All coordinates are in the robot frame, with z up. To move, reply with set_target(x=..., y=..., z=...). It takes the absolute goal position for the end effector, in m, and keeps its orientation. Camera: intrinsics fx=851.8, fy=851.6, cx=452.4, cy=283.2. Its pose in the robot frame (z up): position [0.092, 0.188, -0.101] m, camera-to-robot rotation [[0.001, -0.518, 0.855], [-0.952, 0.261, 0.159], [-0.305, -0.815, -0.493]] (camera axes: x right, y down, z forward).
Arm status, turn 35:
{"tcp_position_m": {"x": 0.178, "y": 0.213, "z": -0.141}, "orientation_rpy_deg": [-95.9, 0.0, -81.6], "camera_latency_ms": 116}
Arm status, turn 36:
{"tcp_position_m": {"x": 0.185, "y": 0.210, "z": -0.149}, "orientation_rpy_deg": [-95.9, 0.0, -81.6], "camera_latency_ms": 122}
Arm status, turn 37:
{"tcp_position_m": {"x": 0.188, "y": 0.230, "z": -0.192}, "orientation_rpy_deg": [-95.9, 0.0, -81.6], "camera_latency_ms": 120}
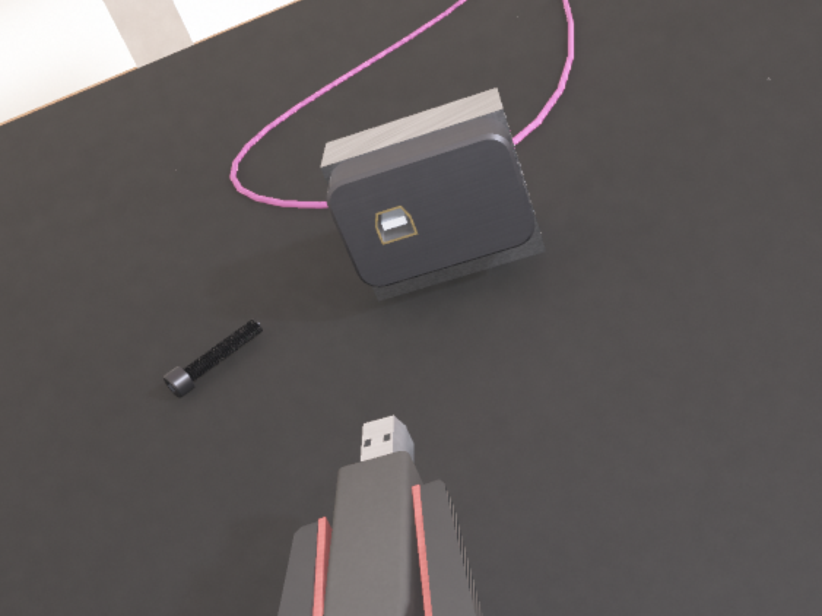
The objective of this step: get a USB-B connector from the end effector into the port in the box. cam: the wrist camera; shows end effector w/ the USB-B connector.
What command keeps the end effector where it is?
set_target(x=0.188, y=0.230, z=-0.192)
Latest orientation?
[-95.9, 0.0, -81.6]
